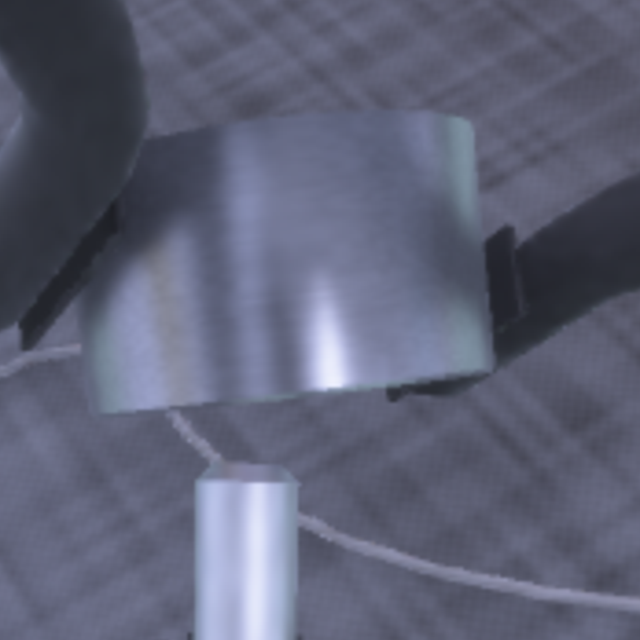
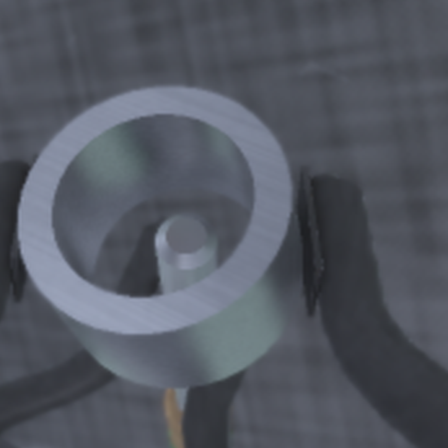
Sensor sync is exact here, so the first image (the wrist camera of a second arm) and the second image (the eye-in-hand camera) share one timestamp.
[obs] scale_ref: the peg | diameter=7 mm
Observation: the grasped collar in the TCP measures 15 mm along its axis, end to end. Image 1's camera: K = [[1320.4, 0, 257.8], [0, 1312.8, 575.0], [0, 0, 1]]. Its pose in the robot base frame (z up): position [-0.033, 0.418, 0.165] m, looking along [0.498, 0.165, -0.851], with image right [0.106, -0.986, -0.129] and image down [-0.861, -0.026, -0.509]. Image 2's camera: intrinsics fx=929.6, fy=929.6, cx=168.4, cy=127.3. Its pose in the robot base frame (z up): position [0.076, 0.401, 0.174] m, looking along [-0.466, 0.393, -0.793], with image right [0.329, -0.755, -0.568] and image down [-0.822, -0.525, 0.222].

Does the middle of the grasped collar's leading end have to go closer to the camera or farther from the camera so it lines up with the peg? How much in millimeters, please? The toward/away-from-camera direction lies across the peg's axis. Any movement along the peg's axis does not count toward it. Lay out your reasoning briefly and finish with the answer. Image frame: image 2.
Image 2: leading end at [181, 268], peg at [186, 235]
Image 1: leading end at [291, 395], peg at [247, 464]
Let g be the gap along the axis, d the offset away from image 2's camera, and s the offset to the right in image 2
s ≈ -0.8 mm
In image 2 it looks -3.3 mm out along the axis: 0.45 g + 0.89 d + 0.01 s = -3.3
In image 1 it looks 4.4 mm out along the axis: 1.0 g - 0.01 d - 0.01 s = 4.4
Solving: g = 4.3 mm, d = -5.9 mm
Answer: 5.9 mm farther
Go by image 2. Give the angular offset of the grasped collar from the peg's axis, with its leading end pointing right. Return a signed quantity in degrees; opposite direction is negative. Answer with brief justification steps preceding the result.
Leading end at [181, 268]
10 mm back along its center line: [161, 223]
If it were straight, that would be at [177, 223]
The difference has a component of 15.9 px left
At about 10.48 px/mm, that's 15.9 / 10.48 = 1.5 mm
Its tail end leans asin(1.5 / 10) = 9° that way, so its leading end points right
Answer: 9
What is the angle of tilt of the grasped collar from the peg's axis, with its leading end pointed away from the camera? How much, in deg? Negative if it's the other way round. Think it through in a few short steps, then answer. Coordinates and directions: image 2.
Leading end at [181, 268]
10 mm back along its center line: [161, 223]
If it were straight, that would be at [177, 223]
The difference has a component of 1.3 px farther from the camera
At about 9.32 px/mm, that's 1.3 / 9.32 = 0.1 mm
Its tail end leans asin(0.1 / 10) = 1° that way, so its leading end points closer to the camera
Answer: -1
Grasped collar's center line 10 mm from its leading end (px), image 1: [273, 235]
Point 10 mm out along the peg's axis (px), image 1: [249, 315]
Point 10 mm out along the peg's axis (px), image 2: [182, 191]
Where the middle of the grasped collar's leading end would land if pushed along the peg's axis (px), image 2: [183, 285]
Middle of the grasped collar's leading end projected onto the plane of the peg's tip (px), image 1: [290, 463]
